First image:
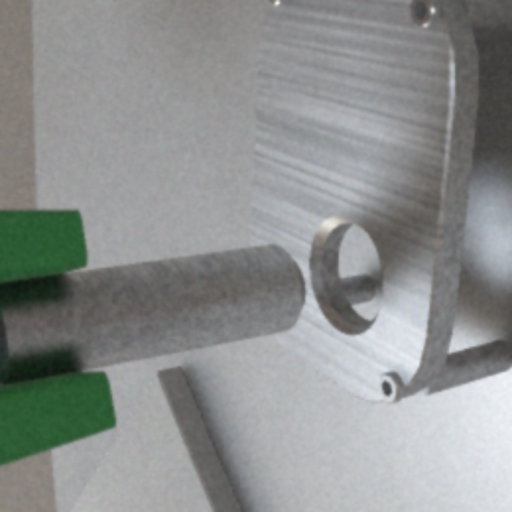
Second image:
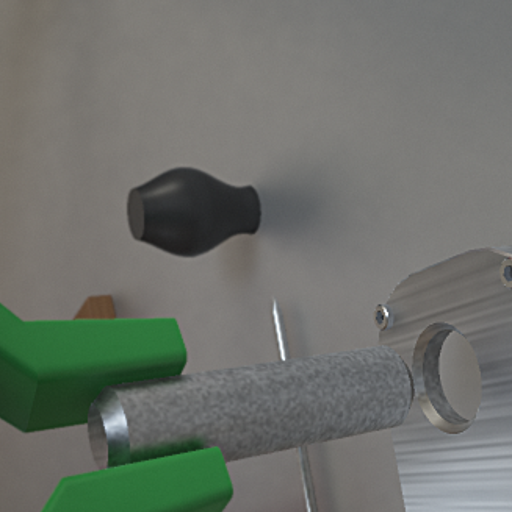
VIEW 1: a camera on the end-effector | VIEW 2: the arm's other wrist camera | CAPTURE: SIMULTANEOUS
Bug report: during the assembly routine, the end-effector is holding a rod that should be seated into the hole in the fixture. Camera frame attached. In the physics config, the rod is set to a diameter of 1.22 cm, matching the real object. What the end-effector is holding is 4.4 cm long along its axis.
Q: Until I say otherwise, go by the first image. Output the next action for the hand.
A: It's lined up and straight, so push it straight in.
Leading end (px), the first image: (289, 286)
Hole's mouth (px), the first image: (344, 275)
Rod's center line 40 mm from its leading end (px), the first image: (12, 331)
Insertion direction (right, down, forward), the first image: [0.83, -0.11, 0.54]
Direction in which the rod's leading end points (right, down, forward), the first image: [0.84, -0.11, 0.54]
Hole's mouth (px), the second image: (445, 378)
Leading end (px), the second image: (398, 384)
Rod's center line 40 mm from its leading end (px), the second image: (133, 431)
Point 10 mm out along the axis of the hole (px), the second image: (391, 387)
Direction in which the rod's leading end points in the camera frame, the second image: [0.83, -0.12, 0.54]
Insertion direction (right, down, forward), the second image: [0.83, -0.11, 0.54]
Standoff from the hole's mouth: 9.2 mm
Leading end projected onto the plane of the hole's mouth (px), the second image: (447, 375)
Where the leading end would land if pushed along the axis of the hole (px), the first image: (341, 276)
